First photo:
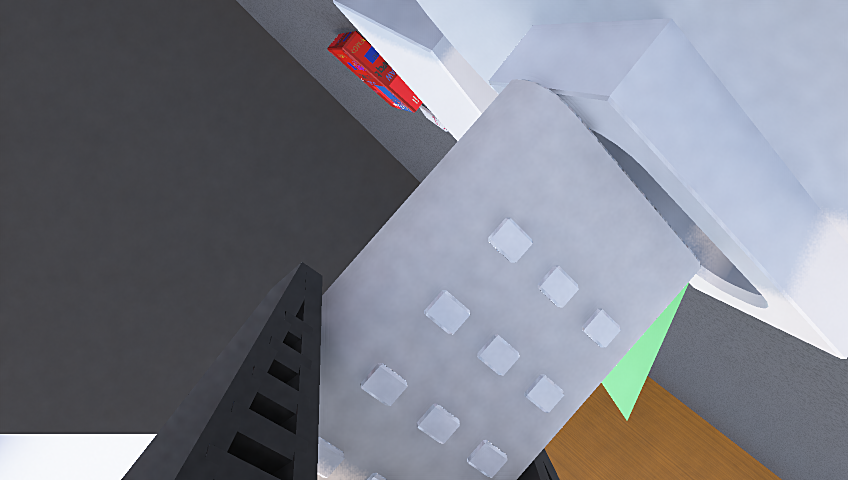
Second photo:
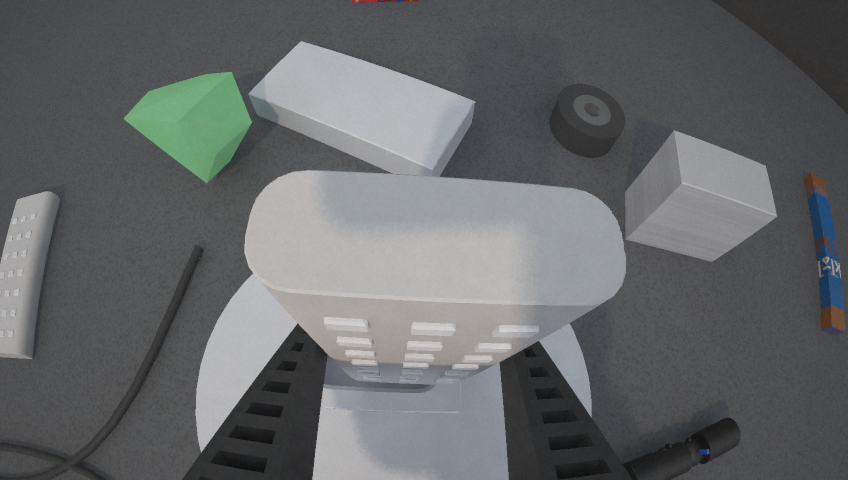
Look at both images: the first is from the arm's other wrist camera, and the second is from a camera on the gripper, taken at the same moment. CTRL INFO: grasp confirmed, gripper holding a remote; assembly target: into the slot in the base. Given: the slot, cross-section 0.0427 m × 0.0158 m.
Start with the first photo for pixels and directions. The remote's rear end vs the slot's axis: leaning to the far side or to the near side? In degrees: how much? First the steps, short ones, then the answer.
If it were straight, the remote would be seen about 77° from end-on
It's seen about 75° from end-on
Its rear end leans 77 - 75 = 2° to the near side, so its tip points to the far side
Final answer: 2° to the near side
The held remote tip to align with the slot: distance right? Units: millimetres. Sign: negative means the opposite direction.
9.3
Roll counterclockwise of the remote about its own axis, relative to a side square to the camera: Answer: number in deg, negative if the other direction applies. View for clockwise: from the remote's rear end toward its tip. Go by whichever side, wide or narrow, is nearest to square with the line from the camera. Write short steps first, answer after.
Across its tip, its midline runs from (523, 77) to (682, 262)
Square to the camera, that would run from (501, 90) to (727, 273)
So it's rolled about 34° clockwise
Final answer: -34
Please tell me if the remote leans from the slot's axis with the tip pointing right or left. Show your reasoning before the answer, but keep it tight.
Tip at (610, 179)
50 mm back along its center line: (378, 444)
If it were straight, that would be at (390, 452)
The difference has a component of 14.3 px left
At about 7.12 px/mm, that's 14.3 / 7.12 = 2.0 mm
Its rear end leans asin(2.0 / 50) = 2° that way, so its tip points right
Final answer: right
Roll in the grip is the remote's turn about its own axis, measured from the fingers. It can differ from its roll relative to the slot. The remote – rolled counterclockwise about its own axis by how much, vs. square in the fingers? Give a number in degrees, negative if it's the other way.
-1
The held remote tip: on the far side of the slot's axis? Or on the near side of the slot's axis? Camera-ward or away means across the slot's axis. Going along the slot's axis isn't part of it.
near side
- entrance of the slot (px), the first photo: (662, 219)
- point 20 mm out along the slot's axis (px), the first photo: (577, 324)
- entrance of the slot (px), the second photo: (373, 364)
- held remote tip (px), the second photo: (406, 362)
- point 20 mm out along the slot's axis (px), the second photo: (366, 355)
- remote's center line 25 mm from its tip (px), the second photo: (410, 351)
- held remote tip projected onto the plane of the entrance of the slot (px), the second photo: (406, 363)
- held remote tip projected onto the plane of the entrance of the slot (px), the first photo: (615, 172)
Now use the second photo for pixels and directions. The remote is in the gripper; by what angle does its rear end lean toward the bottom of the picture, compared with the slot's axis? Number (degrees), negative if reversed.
0
